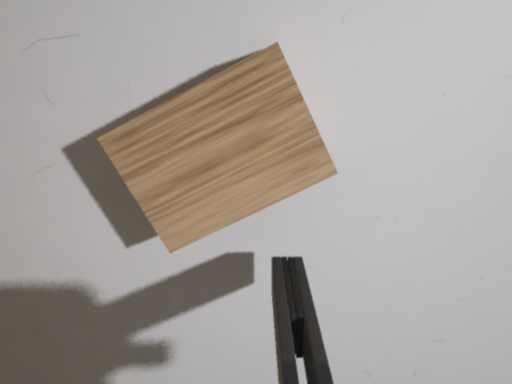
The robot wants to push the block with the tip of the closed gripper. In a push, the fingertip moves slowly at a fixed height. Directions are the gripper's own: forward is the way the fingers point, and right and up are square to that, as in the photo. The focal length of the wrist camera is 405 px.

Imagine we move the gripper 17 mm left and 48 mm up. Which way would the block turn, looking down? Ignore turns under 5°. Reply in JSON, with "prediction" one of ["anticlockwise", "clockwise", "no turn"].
{"prediction": "anticlockwise"}

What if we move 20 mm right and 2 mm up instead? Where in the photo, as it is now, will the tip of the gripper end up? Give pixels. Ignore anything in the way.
[348, 268]
